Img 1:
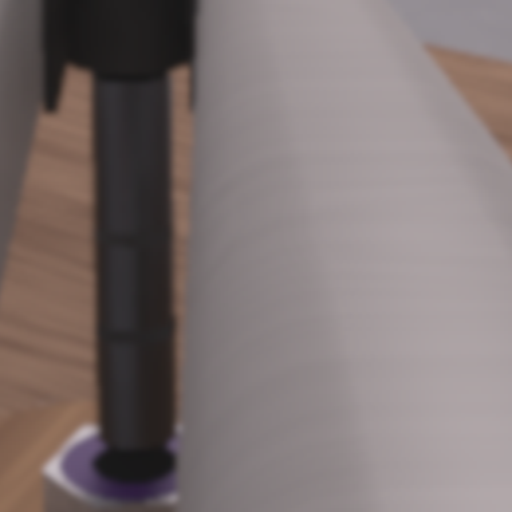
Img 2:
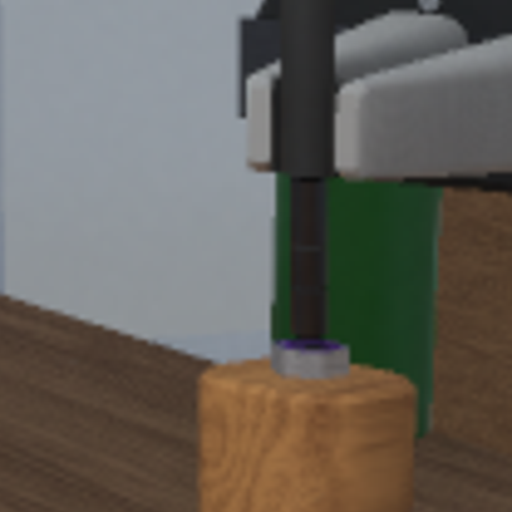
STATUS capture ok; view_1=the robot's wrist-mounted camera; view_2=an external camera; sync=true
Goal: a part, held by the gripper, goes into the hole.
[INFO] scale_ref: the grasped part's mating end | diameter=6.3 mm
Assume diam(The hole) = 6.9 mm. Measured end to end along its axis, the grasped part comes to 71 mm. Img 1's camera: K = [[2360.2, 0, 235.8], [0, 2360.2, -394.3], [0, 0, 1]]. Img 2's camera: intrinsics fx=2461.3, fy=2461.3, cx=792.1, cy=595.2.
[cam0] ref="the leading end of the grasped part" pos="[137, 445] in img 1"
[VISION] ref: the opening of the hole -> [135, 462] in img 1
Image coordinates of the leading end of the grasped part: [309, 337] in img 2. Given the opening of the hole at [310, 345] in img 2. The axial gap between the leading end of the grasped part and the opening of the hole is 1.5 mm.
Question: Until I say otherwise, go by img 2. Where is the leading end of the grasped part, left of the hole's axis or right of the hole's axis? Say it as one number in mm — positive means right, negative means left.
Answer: -0.1
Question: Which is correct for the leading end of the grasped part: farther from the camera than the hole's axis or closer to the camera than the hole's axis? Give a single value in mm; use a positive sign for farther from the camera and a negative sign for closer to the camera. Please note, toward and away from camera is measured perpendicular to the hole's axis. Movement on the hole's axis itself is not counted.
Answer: +0.2
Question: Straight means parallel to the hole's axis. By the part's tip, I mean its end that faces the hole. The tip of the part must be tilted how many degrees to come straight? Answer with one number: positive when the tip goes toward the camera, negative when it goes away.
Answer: +6°
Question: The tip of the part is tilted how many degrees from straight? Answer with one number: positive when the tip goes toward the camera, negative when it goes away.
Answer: -6°
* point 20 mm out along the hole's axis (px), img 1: [132, 216]
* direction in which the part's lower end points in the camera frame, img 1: [0.02, 1.00, 0.03]
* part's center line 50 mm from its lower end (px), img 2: [308, 57]
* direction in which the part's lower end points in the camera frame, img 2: [-0.07, 0.93, 0.36]
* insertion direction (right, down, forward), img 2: [-0.07, 0.96, 0.26]
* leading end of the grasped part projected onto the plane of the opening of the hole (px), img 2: [309, 345]
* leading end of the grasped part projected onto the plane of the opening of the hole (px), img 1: [137, 463]
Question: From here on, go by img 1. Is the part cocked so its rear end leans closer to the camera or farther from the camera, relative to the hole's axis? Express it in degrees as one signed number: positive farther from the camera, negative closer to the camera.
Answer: +6
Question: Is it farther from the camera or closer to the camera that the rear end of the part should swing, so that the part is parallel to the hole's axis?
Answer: closer
